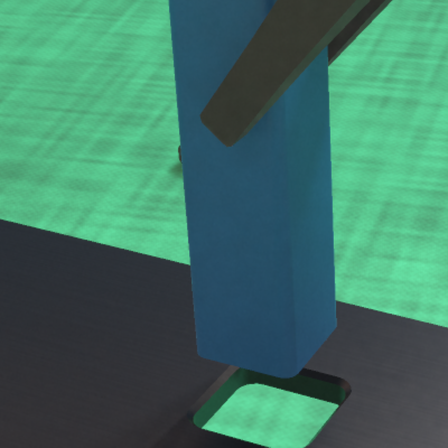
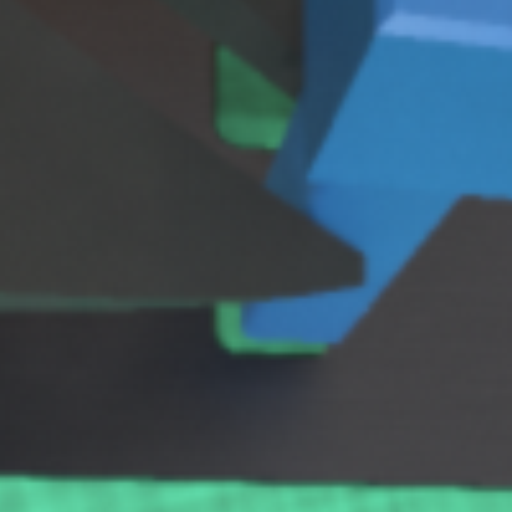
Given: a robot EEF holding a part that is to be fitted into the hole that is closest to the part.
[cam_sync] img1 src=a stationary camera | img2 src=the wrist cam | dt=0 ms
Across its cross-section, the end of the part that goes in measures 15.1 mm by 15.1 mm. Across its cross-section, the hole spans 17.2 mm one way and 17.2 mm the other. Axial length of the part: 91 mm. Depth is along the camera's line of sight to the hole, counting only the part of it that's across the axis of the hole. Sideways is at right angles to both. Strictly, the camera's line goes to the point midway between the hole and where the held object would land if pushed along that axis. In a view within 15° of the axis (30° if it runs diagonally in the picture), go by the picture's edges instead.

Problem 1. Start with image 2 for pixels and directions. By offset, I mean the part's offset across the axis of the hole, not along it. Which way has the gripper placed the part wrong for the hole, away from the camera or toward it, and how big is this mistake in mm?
Toward the camera, 0.9 mm.
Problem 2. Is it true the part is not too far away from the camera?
Yes
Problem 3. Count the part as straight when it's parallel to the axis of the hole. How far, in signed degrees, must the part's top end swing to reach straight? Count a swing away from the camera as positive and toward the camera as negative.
-2°
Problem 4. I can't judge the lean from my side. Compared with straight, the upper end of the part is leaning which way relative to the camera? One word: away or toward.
away
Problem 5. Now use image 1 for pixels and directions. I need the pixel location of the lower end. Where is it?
[267, 338]
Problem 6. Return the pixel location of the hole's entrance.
[270, 401]
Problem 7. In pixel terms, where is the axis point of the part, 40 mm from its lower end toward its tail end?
[252, 73]
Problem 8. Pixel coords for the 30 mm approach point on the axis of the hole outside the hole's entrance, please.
[264, 211]
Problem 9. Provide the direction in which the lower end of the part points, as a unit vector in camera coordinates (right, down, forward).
[0.01, 0.87, 0.48]
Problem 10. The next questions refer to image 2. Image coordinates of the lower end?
[292, 289]
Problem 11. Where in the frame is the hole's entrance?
[275, 294]
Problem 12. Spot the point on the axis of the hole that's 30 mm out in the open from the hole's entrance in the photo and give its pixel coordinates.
[313, 231]
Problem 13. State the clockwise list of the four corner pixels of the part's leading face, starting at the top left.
[240, 233], [343, 241], [344, 344], [240, 338]
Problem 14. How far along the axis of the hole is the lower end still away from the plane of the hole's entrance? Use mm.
9.2 mm
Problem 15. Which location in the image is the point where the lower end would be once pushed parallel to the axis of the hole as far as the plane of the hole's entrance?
[282, 305]
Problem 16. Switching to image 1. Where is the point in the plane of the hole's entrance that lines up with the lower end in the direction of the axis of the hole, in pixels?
[269, 393]
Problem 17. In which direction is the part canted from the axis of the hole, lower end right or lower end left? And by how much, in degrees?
Right, 1 deg
